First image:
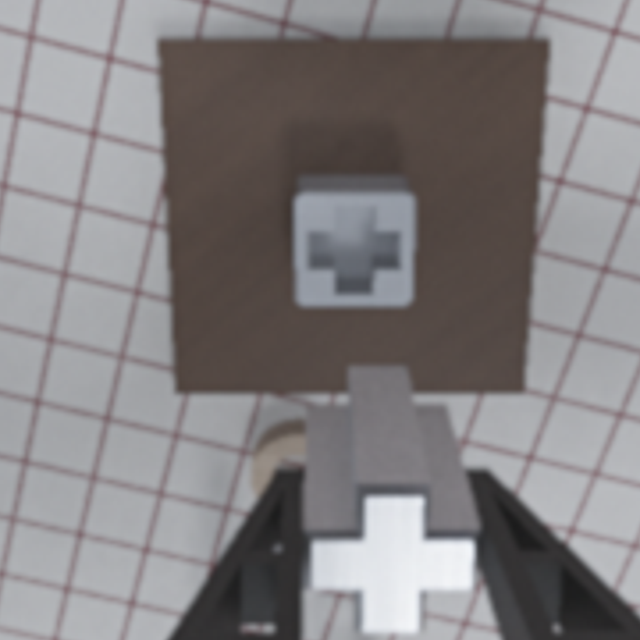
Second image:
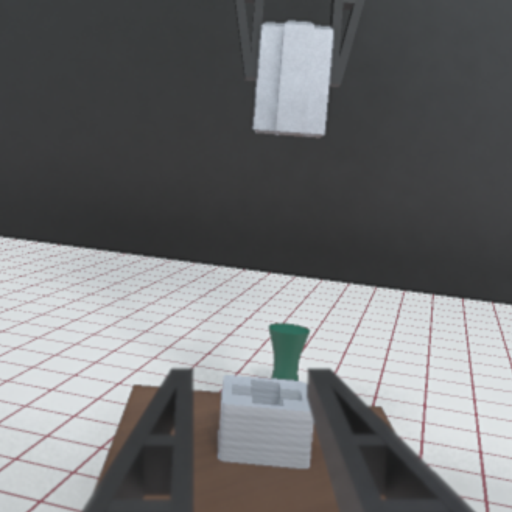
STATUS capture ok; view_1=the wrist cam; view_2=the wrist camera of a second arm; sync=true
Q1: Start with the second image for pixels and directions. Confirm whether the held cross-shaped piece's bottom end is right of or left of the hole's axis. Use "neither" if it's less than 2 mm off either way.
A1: neither
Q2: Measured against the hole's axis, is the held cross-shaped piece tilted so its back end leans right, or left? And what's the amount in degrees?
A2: 0°
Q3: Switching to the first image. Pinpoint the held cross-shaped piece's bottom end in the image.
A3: (375, 425)
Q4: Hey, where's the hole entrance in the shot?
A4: (354, 250)
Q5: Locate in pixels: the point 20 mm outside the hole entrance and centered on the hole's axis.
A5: (358, 279)
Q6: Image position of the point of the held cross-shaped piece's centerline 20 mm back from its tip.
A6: (383, 494)
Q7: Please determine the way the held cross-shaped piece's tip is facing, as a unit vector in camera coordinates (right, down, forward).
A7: [0.00, -0.31, 0.95]
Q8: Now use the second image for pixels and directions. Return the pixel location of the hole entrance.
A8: (266, 392)
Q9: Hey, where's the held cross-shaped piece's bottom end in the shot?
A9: (287, 135)
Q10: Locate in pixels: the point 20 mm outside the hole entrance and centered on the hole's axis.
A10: (271, 334)
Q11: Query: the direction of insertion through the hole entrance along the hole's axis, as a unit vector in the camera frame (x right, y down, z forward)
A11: [-0.08, 1.00, 0.06]
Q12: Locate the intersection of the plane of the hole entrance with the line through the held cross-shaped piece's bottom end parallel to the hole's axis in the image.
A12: (266, 392)
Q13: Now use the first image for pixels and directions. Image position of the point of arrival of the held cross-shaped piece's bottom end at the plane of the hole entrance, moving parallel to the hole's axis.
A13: (354, 251)
